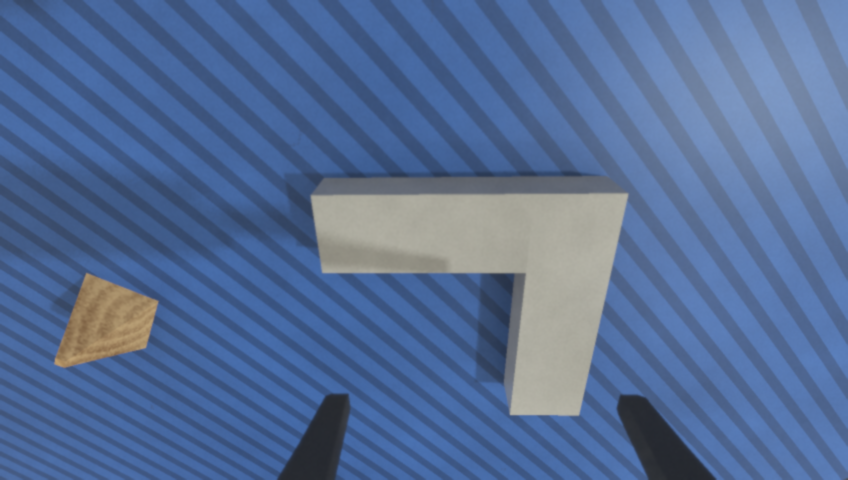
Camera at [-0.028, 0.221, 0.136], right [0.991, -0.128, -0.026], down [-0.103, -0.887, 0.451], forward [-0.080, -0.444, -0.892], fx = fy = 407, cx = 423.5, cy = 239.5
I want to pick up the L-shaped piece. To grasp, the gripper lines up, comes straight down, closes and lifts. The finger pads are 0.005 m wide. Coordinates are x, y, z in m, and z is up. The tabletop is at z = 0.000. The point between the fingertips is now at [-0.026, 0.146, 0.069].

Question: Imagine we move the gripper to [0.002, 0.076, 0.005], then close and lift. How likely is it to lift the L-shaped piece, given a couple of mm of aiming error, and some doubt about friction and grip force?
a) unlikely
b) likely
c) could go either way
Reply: c

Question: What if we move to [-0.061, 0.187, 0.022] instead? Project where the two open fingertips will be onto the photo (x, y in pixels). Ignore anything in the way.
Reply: [234, 182] and [441, 179]

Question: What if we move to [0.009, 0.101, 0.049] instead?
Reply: [499, 440] and [695, 442]

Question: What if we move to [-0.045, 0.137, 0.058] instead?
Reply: [295, 395] and [524, 396]
